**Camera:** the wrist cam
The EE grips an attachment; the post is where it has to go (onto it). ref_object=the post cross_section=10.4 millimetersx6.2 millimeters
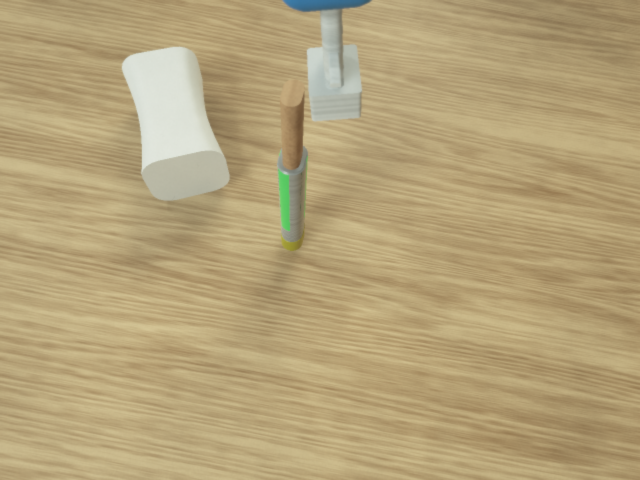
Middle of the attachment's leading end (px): [334, 96]
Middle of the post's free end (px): [292, 92]
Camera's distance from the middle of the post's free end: 12.9 cm
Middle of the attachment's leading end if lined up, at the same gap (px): [292, 86]
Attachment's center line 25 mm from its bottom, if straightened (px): [344, 15]

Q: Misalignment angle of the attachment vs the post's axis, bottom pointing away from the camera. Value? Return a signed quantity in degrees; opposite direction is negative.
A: -1

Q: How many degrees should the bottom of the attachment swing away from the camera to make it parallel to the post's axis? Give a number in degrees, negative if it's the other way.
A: 1

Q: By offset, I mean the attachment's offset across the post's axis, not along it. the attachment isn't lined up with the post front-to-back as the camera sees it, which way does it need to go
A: back, away from the camera

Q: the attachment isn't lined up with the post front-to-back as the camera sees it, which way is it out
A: forward, toward the camera

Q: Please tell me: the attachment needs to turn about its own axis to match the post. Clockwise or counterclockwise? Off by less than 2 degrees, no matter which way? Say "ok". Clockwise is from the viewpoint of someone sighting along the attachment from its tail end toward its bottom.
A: Clockwise

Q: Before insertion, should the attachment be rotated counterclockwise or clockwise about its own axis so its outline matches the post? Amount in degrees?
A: Clockwise, 13 degrees

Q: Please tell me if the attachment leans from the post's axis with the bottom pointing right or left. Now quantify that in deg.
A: Right, 7 degrees

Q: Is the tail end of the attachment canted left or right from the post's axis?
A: Left

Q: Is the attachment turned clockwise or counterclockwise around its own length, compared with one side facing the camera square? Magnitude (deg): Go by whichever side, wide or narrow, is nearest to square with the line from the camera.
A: Counterclockwise, 1 degree

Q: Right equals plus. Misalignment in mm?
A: 11.9 mm

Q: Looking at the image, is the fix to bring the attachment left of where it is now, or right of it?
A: The fix is to bring it left.
